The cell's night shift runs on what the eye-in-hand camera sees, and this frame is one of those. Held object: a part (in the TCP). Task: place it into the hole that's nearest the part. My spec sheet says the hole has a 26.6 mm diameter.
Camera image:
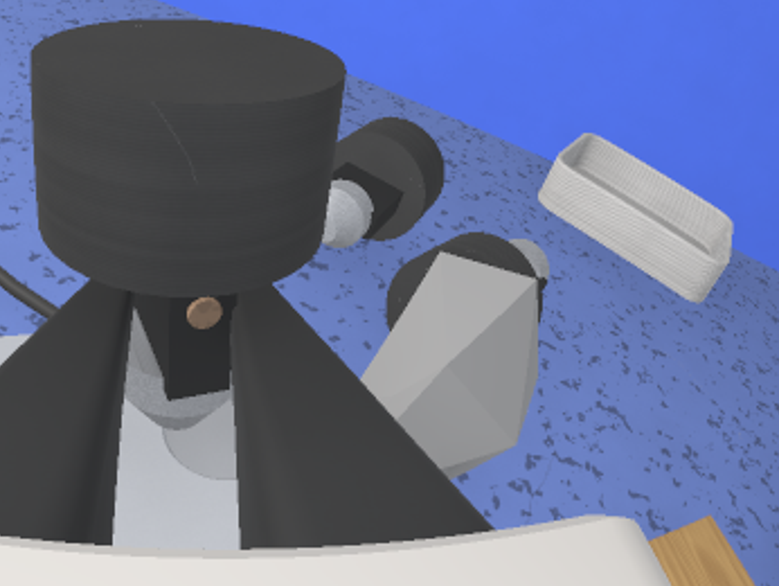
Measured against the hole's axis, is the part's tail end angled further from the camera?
yes
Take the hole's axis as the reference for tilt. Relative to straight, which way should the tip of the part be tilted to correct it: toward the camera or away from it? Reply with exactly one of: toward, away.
away
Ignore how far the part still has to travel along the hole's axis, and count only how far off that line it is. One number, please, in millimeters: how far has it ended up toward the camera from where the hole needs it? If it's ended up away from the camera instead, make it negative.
+6.5 mm
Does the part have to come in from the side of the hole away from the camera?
No
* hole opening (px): [220, 431]
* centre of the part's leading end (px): [175, 410]
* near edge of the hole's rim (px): [212, 475]
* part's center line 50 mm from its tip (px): [181, 213]
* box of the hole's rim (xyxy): [166, 389, 274, 476]
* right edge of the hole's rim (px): [274, 441]
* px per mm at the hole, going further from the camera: 3.2
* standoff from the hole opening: 12.8 mm
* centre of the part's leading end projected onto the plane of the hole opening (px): [170, 442]
